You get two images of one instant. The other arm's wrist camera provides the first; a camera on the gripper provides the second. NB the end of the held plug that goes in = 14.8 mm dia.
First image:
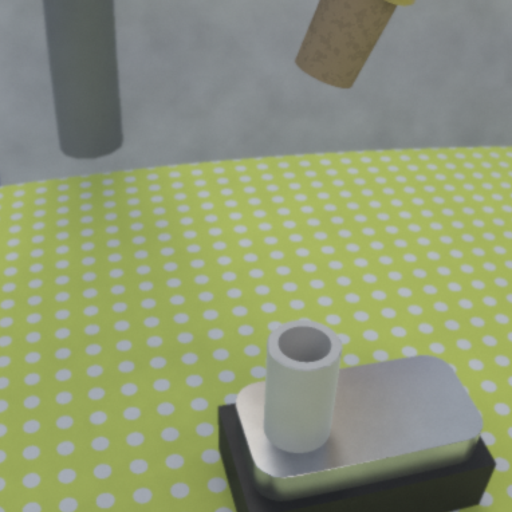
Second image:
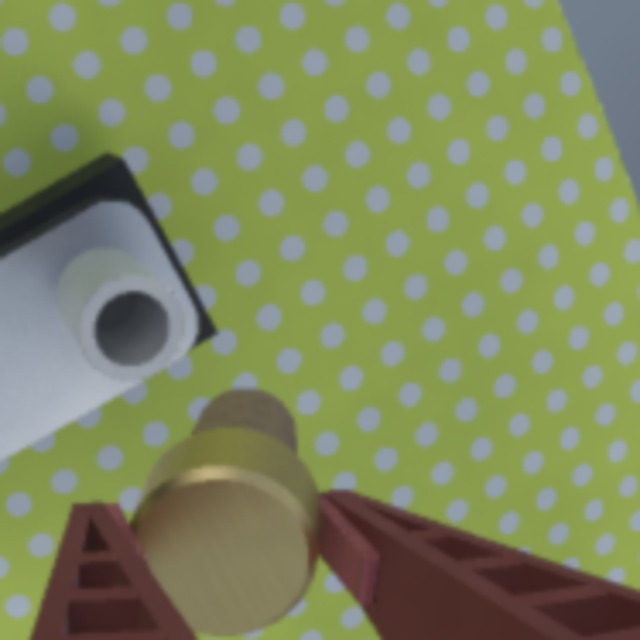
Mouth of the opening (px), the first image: [304, 343]
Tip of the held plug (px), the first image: [323, 72]
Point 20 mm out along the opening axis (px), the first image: [309, 287]
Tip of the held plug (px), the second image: [245, 435]
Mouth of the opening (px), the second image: [132, 329]
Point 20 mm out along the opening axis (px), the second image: [152, 353]
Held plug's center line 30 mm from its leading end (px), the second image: [223, 540]
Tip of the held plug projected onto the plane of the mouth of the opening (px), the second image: [133, 311]
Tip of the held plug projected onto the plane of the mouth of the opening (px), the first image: [301, 351]
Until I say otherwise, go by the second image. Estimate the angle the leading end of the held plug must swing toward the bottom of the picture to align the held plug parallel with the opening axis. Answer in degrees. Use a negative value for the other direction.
5
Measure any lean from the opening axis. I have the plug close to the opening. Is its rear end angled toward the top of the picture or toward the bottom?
Bottom
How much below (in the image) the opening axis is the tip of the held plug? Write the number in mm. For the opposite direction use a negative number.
-4
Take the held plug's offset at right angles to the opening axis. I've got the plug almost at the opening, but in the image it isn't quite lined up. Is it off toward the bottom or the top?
top
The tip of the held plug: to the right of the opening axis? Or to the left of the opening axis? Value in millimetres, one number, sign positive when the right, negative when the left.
0
